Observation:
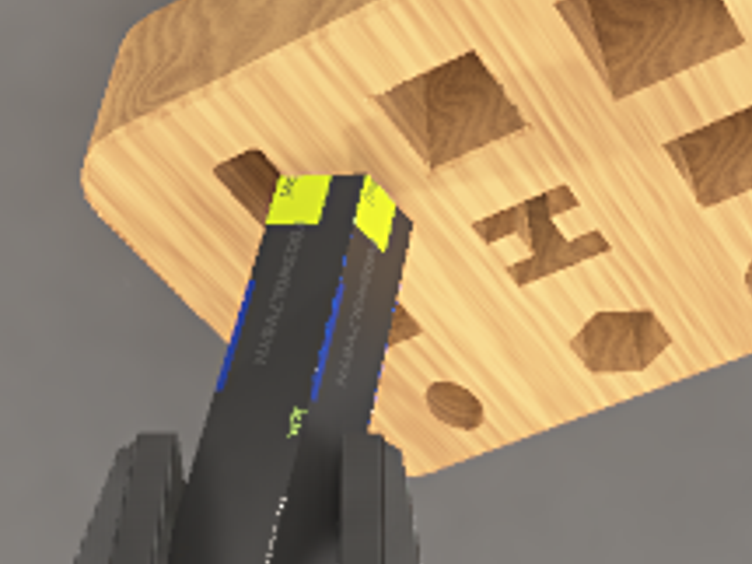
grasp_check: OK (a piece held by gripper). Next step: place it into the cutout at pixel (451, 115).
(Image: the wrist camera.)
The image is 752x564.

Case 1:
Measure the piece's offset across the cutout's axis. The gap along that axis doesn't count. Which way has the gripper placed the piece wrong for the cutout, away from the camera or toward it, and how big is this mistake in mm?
Away from the camera, 9 mm.
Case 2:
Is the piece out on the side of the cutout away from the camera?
Yes
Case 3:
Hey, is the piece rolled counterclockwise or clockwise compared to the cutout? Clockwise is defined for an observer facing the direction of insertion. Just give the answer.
Clockwise
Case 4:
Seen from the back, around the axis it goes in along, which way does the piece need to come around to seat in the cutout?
Counterclockwise
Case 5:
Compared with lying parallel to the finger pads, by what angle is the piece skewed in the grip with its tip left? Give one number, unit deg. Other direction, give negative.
-12.6
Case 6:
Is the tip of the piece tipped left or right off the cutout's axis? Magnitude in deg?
Right, 13.8 deg
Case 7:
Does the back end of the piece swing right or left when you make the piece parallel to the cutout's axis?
Right
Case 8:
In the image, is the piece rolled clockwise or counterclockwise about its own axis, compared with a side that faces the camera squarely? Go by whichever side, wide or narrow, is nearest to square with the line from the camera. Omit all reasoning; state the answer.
Counterclockwise
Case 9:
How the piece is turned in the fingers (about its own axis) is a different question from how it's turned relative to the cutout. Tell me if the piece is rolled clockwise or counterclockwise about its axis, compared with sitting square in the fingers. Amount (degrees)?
Counterclockwise, 27.7 deg
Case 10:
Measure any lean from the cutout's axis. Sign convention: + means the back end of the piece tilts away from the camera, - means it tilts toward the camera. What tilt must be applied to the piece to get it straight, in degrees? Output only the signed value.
-19.8
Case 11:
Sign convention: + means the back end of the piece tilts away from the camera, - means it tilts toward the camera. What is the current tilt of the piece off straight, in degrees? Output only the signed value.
+19.8
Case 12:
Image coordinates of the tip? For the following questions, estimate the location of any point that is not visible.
[347, 200]
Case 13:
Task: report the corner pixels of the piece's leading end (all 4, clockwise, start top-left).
[280, 176], [366, 173], [413, 223], [329, 224]
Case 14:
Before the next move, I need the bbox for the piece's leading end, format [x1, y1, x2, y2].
[280, 173, 413, 224]
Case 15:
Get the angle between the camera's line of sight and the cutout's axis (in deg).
41.4 deg
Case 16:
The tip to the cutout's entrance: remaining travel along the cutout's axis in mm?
6 mm
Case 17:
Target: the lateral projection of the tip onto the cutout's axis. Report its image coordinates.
[454, 148]
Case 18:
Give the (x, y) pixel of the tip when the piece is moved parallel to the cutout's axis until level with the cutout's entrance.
[348, 165]
